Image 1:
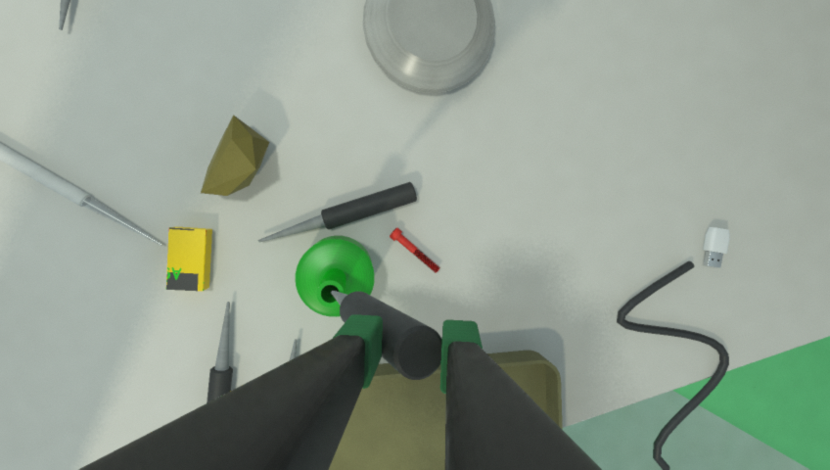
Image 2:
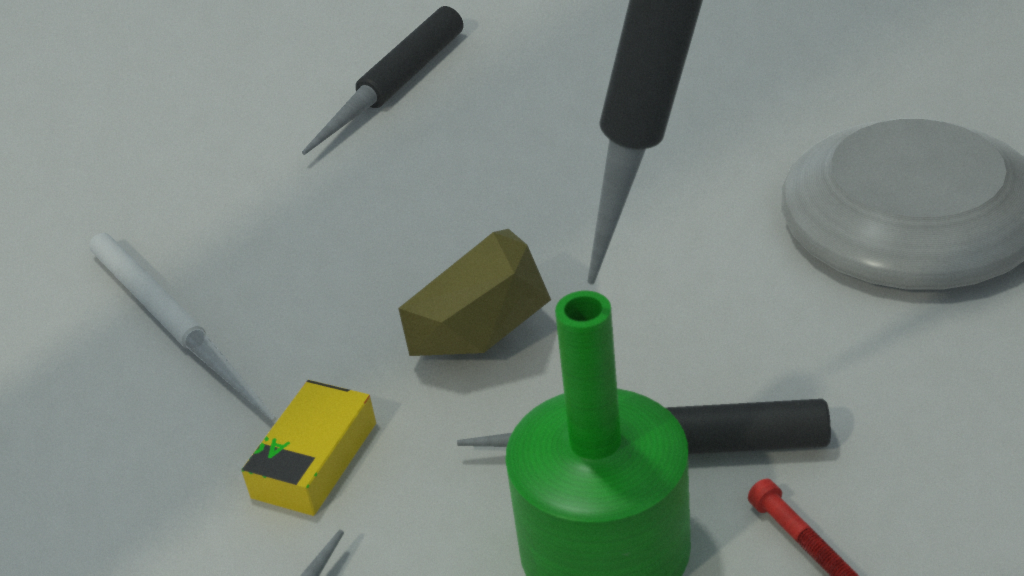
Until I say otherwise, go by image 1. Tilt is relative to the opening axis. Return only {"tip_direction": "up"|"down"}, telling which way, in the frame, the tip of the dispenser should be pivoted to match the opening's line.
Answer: {"tip_direction": "up"}
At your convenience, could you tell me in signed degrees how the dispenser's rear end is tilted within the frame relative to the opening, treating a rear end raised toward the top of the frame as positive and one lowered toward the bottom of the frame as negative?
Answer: +2°
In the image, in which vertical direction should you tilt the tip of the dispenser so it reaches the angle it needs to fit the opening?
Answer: Up
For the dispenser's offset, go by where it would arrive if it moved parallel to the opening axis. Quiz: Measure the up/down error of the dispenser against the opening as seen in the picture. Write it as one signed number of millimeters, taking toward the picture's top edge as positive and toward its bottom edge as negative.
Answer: +2 mm
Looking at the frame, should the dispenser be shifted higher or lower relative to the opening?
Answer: Lower
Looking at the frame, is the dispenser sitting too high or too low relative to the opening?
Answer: Too high
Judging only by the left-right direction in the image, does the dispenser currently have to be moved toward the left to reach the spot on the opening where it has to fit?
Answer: Yes
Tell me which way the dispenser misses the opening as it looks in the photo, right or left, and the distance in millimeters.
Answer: Right, 2 millimeters
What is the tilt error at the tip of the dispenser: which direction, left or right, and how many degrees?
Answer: Left, 15°
